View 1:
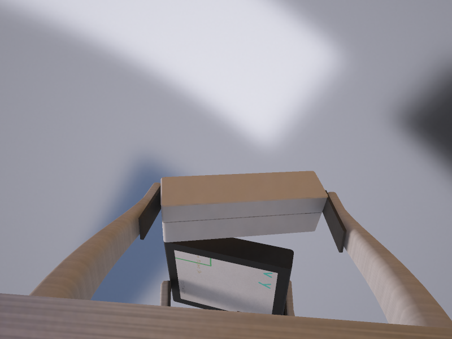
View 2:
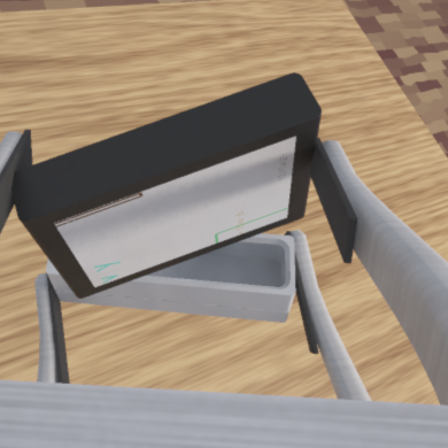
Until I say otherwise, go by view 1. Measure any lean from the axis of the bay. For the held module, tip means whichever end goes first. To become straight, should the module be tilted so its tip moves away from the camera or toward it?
It should be tilted so its tip moves toward the camera.
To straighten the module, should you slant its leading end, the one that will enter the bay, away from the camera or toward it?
toward
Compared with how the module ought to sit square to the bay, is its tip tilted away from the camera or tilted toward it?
Away from the camera
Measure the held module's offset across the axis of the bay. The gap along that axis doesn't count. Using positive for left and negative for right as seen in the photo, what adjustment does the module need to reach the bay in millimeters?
-4.4 mm
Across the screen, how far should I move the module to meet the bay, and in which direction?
4.4 mm to the right
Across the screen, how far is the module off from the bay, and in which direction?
4.4 mm to the left
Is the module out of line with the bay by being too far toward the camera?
Yes
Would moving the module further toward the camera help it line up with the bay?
No
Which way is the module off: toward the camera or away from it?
Toward the camera, 3.2 mm.
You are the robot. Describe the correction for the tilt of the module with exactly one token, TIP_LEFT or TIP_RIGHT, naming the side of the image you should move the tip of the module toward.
TIP_RIGHT
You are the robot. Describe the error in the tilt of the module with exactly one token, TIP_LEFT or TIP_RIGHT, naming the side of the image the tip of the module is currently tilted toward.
TIP_LEFT
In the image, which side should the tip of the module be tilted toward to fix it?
Right
